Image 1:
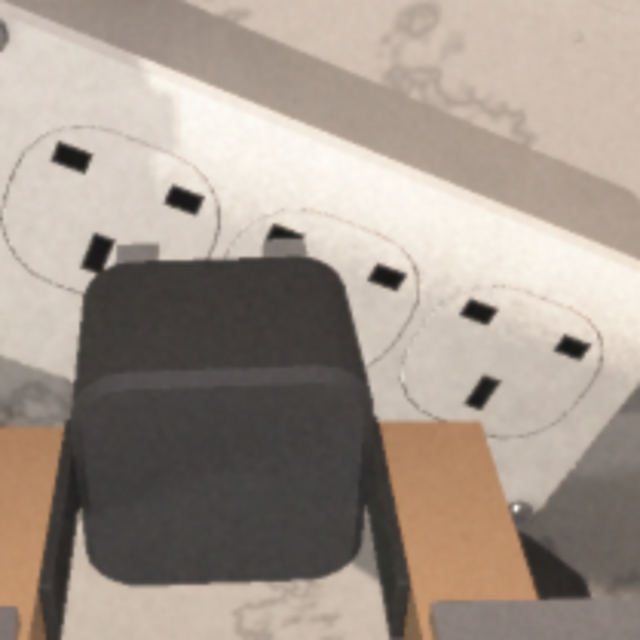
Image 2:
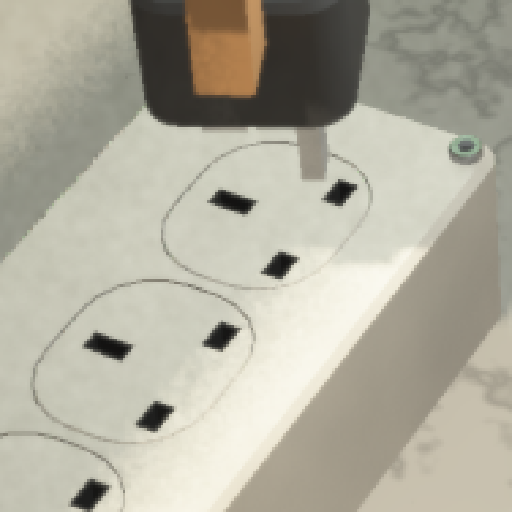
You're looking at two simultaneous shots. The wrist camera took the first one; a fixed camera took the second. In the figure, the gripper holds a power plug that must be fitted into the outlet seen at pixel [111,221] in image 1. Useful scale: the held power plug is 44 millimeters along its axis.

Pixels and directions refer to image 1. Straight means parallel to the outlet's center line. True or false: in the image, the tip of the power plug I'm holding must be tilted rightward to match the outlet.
True

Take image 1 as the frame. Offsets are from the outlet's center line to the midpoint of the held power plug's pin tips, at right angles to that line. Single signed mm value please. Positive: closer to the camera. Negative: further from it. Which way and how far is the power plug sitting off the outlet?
7.6

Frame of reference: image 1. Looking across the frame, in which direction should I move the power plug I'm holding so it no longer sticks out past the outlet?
To the left.

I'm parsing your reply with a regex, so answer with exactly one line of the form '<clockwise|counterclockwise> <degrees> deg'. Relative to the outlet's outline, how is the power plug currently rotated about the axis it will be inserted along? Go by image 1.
counterclockwise 23.9 deg
